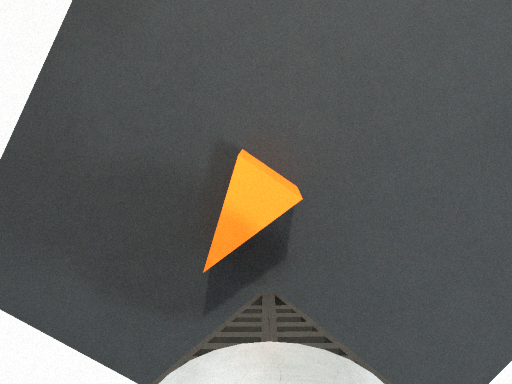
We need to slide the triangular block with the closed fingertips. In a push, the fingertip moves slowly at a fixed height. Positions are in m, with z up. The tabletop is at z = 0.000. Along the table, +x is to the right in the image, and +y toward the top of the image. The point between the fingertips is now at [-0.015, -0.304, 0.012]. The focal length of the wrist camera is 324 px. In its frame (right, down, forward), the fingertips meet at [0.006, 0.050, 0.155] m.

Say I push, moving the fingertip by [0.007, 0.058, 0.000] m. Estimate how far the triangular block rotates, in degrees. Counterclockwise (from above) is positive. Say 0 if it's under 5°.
27

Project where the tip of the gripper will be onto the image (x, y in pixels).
[285, 178]

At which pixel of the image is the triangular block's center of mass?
[248, 203]
